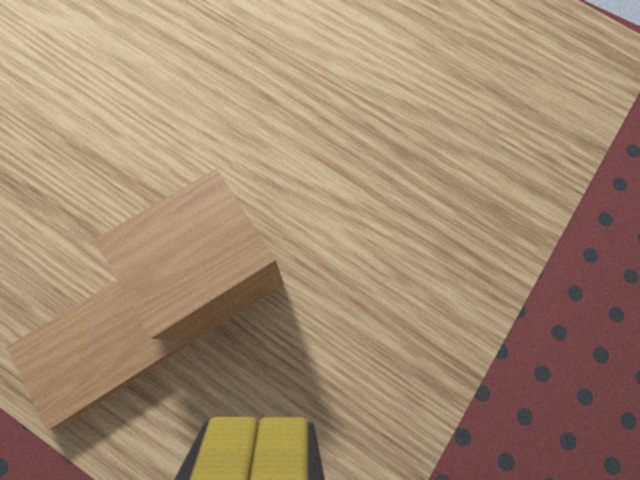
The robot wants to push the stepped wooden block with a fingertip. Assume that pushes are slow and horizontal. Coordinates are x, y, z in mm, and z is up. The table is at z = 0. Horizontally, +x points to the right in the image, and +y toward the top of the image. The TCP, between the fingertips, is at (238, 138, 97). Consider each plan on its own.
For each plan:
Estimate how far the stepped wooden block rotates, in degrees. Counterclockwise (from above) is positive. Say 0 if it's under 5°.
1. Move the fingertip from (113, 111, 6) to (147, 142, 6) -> 0
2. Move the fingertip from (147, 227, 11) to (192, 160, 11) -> 50
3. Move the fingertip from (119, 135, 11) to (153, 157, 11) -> 0
